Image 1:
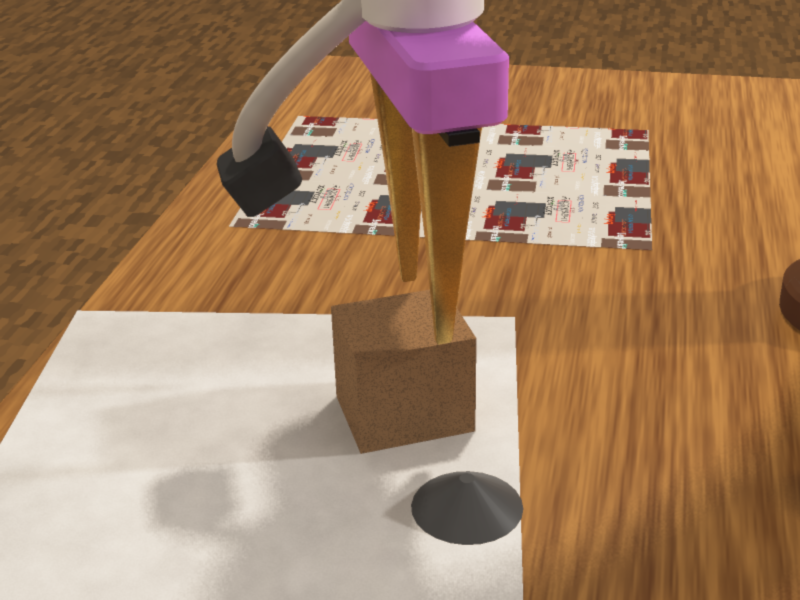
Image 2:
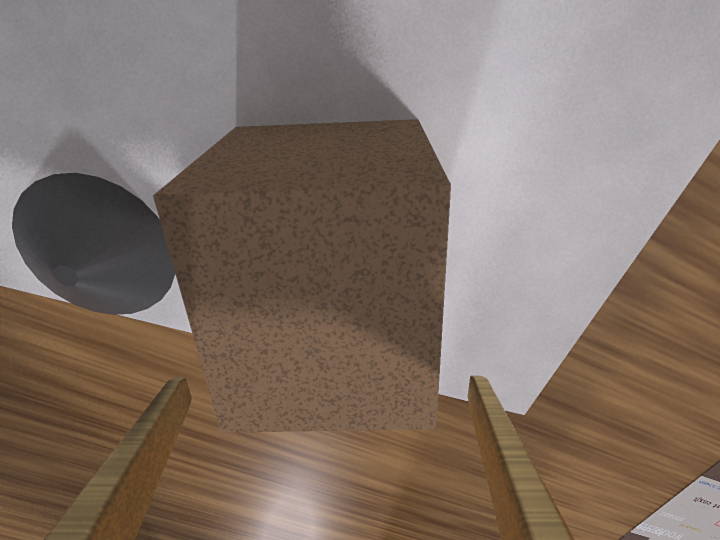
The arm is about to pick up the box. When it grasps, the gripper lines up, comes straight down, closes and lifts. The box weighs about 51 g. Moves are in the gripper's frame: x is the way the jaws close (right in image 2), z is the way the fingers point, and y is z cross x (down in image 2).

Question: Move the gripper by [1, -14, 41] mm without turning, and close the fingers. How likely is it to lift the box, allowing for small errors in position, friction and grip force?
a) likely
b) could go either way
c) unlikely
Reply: b

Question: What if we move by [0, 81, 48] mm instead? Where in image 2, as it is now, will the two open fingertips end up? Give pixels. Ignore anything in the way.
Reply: [272, 451] and [426, 450]
